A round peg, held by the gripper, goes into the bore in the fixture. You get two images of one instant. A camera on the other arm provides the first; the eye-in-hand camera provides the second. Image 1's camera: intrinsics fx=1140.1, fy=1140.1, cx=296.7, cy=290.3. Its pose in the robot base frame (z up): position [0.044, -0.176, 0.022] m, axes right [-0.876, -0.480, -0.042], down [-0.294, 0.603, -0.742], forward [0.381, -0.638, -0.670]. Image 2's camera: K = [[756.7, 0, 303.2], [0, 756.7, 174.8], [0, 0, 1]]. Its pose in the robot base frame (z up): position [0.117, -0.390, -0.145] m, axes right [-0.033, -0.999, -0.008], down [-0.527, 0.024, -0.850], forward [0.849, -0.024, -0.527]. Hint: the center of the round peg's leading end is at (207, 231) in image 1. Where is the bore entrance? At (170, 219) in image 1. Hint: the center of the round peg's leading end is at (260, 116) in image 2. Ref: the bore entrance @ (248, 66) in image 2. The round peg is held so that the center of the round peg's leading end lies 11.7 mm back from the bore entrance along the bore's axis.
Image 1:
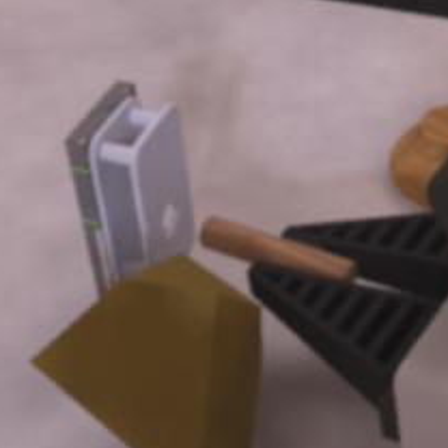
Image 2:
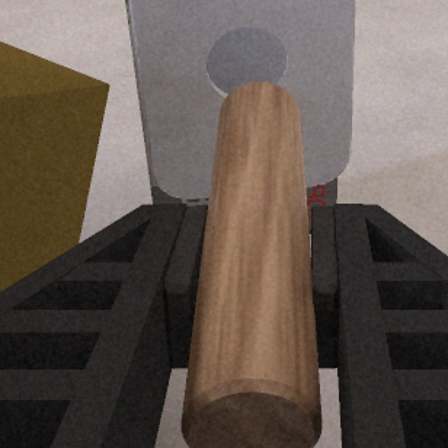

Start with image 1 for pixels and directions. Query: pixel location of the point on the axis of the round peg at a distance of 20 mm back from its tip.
(266, 251)
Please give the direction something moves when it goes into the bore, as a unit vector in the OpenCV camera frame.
[-0.94, -0.20, 0.28]
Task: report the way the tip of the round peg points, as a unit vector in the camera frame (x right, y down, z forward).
[-0.88, -0.30, 0.37]
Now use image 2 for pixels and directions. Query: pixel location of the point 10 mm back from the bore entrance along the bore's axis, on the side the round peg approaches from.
(257, 98)
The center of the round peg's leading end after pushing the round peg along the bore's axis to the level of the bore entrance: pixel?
(248, 77)
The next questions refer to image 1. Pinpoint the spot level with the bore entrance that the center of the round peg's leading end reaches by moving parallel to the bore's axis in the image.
(171, 223)
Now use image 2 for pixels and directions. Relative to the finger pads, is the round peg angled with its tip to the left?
Yes
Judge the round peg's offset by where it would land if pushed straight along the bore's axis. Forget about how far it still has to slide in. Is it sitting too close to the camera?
No
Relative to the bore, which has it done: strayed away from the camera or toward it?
away
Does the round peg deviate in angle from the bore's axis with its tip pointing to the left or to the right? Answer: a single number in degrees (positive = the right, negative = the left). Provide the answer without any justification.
8
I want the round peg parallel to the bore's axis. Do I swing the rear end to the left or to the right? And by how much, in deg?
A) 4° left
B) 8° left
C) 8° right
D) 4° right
C
